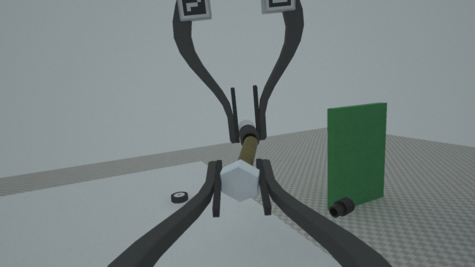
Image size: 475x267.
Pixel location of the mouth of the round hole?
[250, 140]
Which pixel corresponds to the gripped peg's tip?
[251, 142]
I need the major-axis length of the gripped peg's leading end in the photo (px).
14
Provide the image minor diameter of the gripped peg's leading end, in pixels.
12
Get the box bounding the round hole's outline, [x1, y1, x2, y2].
[242, 133, 257, 147]
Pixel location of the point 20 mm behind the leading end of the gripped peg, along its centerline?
[246, 159]
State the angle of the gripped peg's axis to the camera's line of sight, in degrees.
26
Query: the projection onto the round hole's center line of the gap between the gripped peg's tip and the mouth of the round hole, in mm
11.5
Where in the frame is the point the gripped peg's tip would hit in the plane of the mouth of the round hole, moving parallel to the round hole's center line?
[249, 135]
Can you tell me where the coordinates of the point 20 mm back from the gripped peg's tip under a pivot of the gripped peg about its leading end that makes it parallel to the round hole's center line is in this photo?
[255, 156]
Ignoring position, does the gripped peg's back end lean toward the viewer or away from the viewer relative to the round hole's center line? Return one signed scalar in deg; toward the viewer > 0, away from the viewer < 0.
-1
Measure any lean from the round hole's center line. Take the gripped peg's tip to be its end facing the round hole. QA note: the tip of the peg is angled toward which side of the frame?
Right
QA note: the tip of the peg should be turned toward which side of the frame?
Left
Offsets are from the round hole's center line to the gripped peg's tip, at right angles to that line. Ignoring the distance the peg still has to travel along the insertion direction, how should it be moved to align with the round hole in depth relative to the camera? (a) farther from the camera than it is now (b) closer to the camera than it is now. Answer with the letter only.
a
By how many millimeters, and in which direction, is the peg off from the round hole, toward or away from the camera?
3.0 mm toward the camera
